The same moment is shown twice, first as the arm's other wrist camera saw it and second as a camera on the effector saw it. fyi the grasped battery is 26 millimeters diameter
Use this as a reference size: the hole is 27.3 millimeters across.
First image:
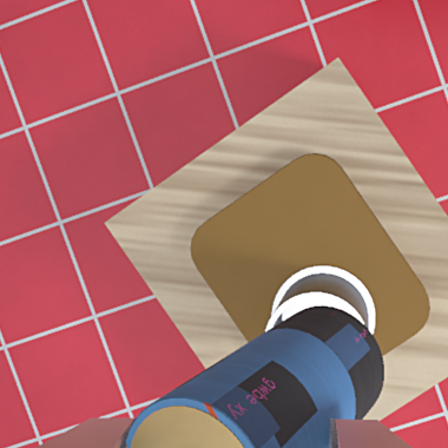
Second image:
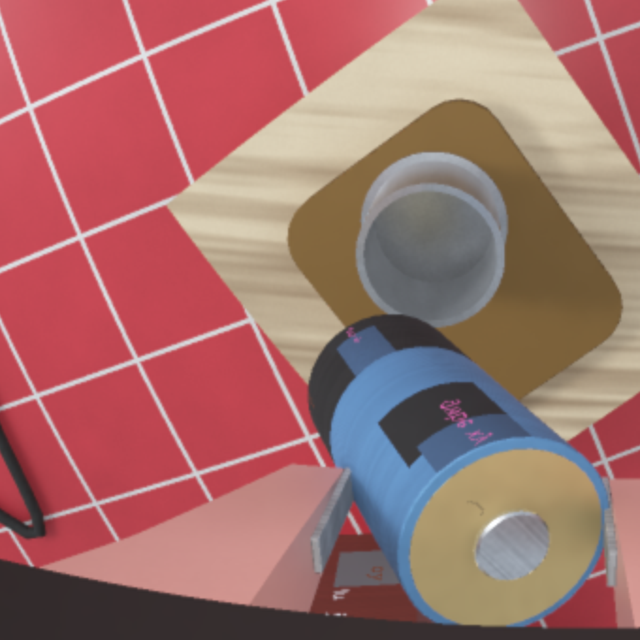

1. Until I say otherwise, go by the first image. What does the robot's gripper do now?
Swing the grasped battery's rear end 19.1° right and 6.2° toward the camera, pivoting on its tip. Shift the grasped battery 4.0 mm left and 11.4 mm away from the camera. Then slide it straight in.
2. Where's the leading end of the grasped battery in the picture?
(328, 362)
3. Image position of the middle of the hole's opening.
(316, 345)
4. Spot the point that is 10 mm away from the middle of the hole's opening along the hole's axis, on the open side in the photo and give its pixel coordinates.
(313, 356)
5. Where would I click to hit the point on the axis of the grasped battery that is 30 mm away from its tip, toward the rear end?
(260, 423)
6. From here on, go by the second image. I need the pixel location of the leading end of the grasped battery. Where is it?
(386, 390)
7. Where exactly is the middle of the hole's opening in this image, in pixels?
(430, 257)
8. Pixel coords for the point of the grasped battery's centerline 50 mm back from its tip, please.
(509, 542)
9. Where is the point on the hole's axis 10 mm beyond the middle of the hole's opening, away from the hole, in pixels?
(428, 271)
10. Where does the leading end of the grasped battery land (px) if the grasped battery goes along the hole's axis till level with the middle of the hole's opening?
(401, 305)
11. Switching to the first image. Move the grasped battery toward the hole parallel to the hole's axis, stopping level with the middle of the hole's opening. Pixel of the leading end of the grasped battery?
(338, 310)
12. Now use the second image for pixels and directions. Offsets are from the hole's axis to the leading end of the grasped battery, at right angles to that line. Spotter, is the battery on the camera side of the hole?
No
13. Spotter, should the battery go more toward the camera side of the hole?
Yes
